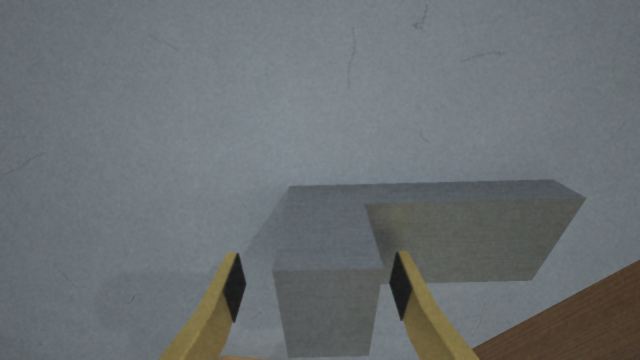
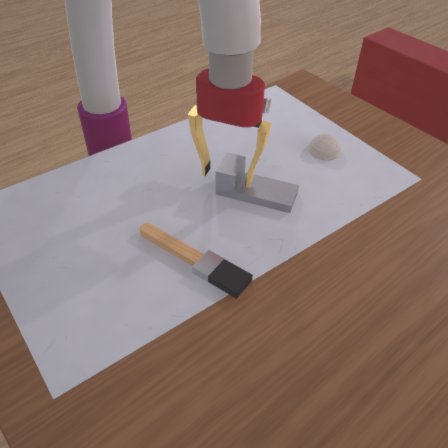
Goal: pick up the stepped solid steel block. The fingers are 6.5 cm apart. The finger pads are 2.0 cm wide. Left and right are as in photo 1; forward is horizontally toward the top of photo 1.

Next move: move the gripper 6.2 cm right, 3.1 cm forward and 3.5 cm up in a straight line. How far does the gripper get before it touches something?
About 2.5 cm
